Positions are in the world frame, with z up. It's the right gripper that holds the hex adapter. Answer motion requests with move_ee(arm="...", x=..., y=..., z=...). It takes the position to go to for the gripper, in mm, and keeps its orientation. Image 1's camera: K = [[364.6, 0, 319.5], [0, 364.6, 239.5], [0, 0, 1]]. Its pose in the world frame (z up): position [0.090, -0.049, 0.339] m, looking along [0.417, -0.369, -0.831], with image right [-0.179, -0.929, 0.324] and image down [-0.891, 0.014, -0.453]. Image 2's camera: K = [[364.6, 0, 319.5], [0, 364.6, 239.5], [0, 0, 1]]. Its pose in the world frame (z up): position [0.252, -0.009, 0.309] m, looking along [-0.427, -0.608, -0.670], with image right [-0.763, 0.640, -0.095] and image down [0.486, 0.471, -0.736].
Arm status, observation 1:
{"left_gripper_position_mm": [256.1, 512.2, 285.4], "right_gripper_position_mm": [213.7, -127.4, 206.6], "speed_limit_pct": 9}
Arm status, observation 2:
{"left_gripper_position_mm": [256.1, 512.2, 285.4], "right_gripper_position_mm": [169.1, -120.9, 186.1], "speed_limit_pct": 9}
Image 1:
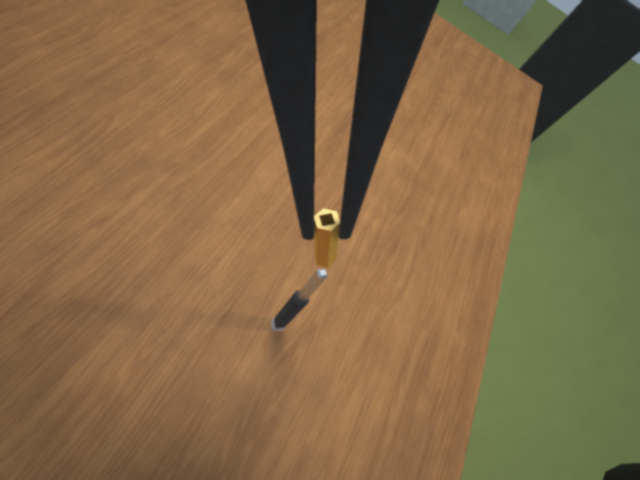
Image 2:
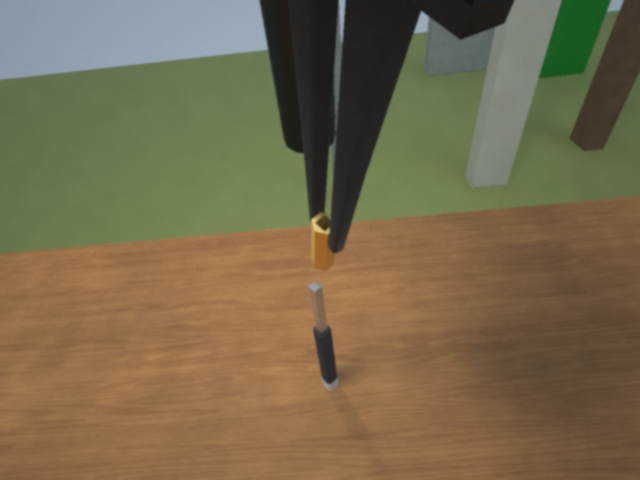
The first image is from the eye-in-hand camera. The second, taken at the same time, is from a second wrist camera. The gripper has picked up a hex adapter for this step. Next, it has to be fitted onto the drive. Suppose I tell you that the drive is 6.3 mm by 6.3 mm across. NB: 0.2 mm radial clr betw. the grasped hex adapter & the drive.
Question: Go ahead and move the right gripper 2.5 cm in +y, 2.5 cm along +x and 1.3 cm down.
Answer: move_ee(arm="right", x=194.1, y=-95.9, z=173.1)

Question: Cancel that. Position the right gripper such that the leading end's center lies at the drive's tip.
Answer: move_ee(arm="right", x=170.8, y=-130.2, z=158.9)

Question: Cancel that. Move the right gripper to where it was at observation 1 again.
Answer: move_ee(arm="right", x=213.7, y=-127.4, z=206.6)
